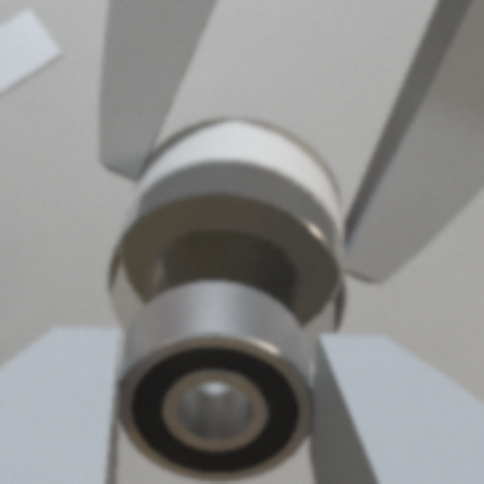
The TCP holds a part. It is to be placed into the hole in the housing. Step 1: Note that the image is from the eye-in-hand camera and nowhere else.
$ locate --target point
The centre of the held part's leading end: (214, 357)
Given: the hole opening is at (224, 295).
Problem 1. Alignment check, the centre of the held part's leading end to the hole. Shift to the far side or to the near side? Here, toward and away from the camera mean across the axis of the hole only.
Far side
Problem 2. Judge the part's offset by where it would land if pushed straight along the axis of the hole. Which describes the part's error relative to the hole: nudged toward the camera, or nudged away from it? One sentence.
It's nudged toward the camera.
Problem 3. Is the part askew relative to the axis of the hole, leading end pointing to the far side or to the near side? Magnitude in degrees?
0°
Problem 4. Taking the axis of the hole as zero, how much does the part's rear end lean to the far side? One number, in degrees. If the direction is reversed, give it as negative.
0
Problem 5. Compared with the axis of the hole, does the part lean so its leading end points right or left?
Left
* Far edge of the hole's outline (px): (216, 351)
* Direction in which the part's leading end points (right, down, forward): [0.09, -0.46, 0.88]
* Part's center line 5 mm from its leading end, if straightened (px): (210, 387)
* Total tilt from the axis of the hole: 5°
